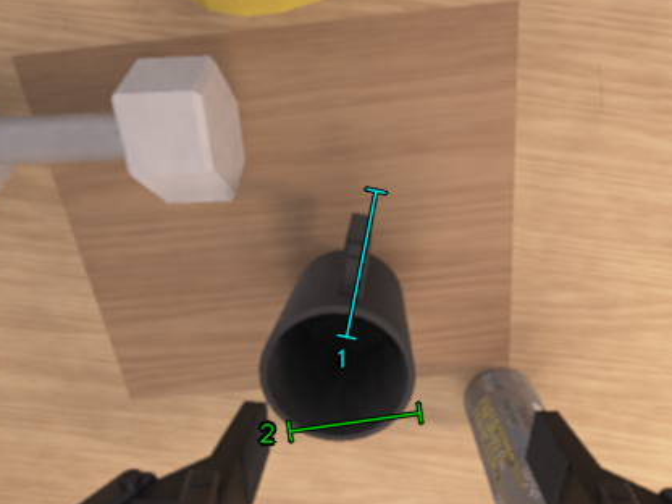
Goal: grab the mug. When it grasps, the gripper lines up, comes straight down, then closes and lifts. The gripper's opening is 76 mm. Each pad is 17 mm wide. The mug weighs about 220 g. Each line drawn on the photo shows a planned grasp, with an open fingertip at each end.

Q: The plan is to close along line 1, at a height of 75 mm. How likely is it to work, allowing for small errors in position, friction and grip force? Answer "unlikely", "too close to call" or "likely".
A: likely
